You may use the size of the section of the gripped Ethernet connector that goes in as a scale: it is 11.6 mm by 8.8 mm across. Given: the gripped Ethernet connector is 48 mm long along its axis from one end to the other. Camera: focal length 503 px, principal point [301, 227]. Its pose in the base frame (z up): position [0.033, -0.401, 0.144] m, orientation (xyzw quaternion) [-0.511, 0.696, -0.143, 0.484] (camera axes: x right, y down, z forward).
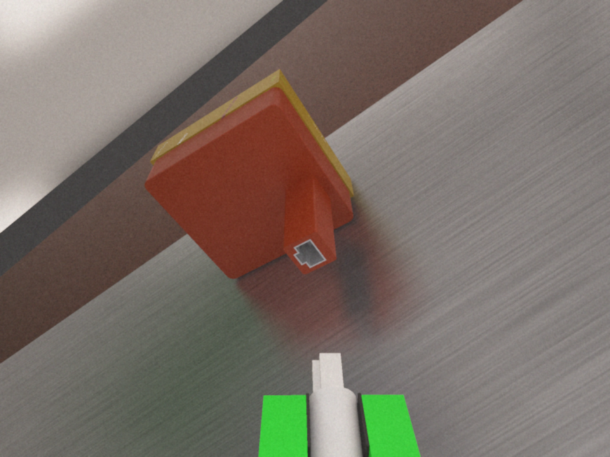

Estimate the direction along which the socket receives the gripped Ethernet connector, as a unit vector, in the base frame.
[1.00, 0.00, 0.00]
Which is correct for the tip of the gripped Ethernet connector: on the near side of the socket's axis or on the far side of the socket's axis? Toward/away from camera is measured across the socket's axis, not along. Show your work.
Tip at [329, 364], socket at [310, 253]
Gap along the axis ≈ 64.5 mm
Pushed straight in, it lands at [321, 244]
Its miss has a component of 8.6 px to the near side
Scale that way ≈ 1.84 px/mm
Offset = 8.6 / 1.84 = 4.7 mm
Answer: near side
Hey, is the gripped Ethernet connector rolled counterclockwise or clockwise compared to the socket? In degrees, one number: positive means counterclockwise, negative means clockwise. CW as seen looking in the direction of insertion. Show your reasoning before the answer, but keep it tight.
Across its tip, its midline runs from [315, 364] to [342, 364]
Matched to the socket, that would run from [317, 369] to [341, 359]
So it's rolled about 32° clockwise
Answer: -32
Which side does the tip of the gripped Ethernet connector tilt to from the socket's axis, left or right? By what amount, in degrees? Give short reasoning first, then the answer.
Tip at [329, 364]
30 mm back along its center line: [335, 451]
If it were straight, that would be at [335, 451]
The difference has a component of 0.0 px right
At about 3.66 px/mm, that's 0.0 / 3.66 = 0.0 mm
Its back end leans asin(0.0 / 30) = 0° that way
Answer: 0°
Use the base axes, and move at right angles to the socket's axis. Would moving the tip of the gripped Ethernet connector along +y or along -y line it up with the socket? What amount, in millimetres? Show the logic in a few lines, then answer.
Move right ≈ -4.9 mm, along [0.00, -0.88, -0.48]
Move to the far side ≈ 4.7 mm, along [0.00, 0.48, -0.88]
y: -4.9 × -0.88 + 4.7 × 0.48 = 6.6 mm
Answer: 6.6 mm +y
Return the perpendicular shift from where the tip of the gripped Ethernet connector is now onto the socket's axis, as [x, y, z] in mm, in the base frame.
[0.0, 6.6, -1.7]
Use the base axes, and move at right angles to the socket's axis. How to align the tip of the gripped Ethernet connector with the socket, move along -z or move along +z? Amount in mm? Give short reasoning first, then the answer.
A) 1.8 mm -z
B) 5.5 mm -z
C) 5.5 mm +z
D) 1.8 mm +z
Move right ≈ -4.9 mm, along [0.00, -0.88, -0.48]
Move to the far side ≈ 4.7 mm, along [0.00, 0.48, -0.88]
z: -4.9 × -0.48 + 4.7 × -0.88 = -1.8 mm
Answer: A
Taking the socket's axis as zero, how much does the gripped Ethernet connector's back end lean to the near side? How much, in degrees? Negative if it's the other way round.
0
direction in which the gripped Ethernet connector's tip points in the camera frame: [-0.01, -0.57, 0.82]
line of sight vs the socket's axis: 38°
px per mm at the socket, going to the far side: 1.8
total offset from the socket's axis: 6.8 mm
